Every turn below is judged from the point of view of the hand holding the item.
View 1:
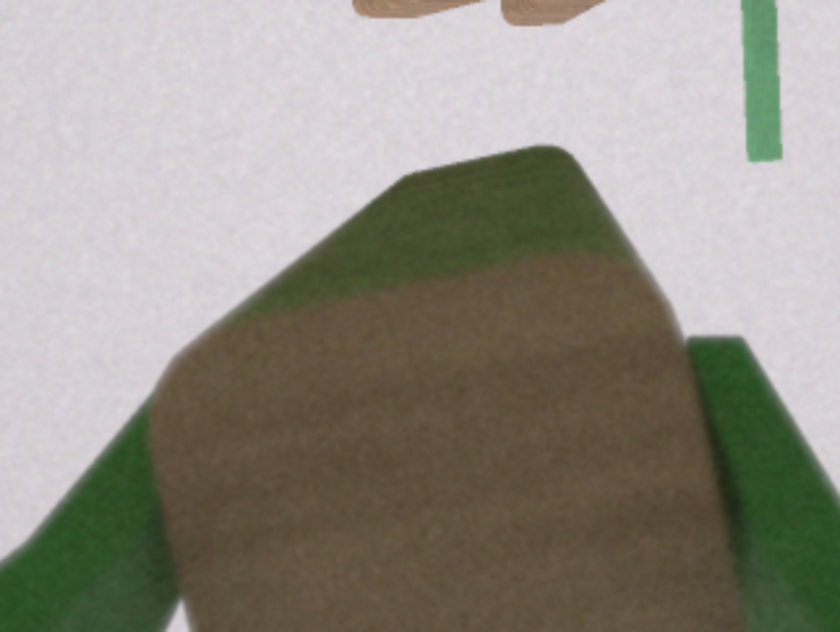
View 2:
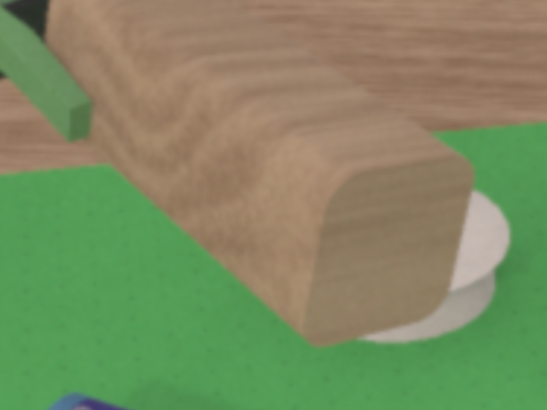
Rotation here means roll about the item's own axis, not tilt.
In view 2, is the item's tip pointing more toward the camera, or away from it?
toward
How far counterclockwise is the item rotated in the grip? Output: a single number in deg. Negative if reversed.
12
